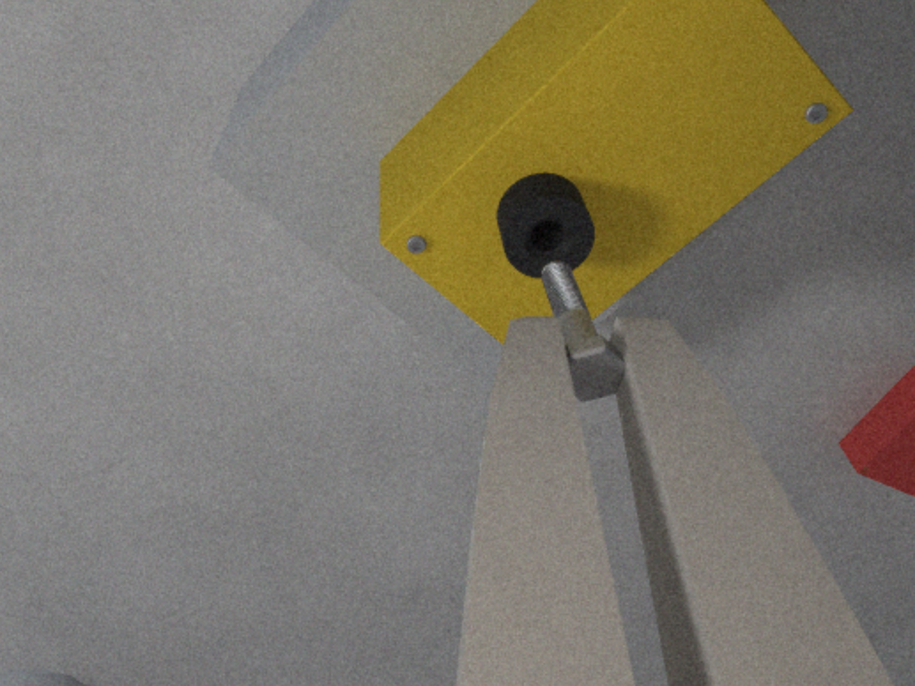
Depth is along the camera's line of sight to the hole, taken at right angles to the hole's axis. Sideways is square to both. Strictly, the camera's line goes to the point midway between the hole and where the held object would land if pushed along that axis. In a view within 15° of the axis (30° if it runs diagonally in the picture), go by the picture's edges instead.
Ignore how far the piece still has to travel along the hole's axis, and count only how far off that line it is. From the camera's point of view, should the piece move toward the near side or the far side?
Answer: Toward the near side.
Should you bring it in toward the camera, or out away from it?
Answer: In toward the camera
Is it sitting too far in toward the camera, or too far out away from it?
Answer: Too far out away from it
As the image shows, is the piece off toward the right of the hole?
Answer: No
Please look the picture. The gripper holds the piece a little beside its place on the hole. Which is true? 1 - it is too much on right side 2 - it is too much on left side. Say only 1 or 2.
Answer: 2
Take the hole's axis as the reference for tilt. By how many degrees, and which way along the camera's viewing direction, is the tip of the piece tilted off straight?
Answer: 2.7° away from the camera
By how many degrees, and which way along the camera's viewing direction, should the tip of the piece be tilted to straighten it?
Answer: 2.7° toward the camera
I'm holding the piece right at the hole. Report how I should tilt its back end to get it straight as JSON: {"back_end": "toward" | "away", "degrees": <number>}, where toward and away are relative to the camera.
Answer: {"back_end": "away", "degrees": 2.7}
